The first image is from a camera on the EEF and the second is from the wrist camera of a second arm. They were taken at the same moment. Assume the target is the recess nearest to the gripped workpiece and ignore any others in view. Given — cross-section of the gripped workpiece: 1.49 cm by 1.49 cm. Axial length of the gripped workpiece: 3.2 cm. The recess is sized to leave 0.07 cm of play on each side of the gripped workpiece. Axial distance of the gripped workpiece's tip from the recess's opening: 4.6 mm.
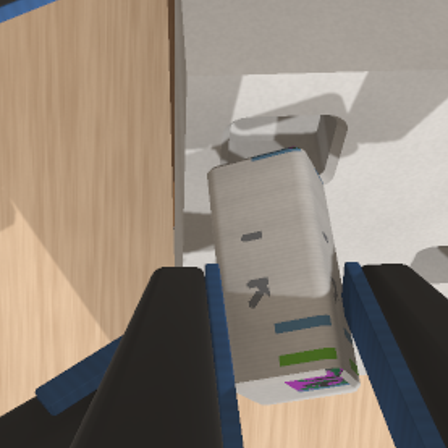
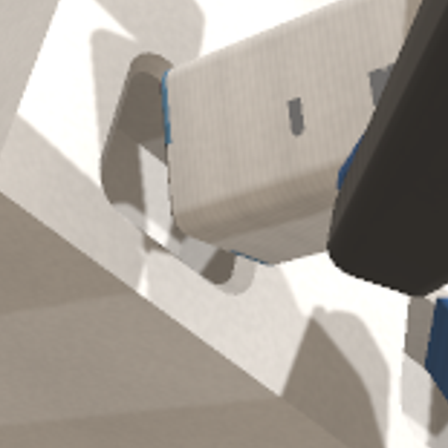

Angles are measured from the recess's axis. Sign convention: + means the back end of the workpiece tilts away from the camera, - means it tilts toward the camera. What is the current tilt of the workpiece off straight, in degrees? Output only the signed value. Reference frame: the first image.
+9.3
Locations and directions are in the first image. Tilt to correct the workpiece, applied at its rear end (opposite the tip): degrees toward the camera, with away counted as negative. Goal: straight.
9.3°
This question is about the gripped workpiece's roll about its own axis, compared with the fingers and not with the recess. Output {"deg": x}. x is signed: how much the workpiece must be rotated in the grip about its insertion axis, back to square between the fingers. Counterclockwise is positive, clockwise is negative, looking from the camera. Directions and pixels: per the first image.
{"deg": -23.3}
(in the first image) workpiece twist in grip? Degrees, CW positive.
-23.3°
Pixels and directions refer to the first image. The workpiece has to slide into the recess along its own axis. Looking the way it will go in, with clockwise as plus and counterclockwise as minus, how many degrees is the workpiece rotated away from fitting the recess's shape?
-23.7°
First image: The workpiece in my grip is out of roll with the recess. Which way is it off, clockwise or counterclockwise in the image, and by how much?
Counterclockwise, by 23.7°.
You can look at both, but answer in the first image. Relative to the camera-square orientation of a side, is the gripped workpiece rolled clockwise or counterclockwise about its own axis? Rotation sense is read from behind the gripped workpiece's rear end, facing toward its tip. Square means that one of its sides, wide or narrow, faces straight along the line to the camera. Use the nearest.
counterclockwise
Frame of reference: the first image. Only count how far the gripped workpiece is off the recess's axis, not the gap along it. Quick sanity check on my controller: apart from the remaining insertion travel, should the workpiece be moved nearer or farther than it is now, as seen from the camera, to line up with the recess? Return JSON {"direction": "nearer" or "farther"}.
{"direction": "farther"}
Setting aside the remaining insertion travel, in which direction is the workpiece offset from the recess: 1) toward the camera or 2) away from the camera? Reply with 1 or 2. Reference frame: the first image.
1
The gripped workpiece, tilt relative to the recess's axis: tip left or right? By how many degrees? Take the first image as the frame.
left, 0.1°
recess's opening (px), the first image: (280, 155)
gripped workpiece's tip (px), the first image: (265, 175)
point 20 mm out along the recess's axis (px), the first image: (298, 268)
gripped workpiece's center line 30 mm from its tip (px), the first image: (295, 375)
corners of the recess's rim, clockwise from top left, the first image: (232, 123), (341, 120), (323, 184), (226, 187)
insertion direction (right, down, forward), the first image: [-0.04, -0.79, 0.61]
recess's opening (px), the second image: (191, 170)
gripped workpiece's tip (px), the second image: (214, 170)
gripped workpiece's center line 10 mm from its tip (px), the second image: (318, 136)
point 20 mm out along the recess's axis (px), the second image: (376, 81)
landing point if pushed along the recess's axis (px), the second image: (176, 188)
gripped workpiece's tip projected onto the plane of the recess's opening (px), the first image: (262, 152)
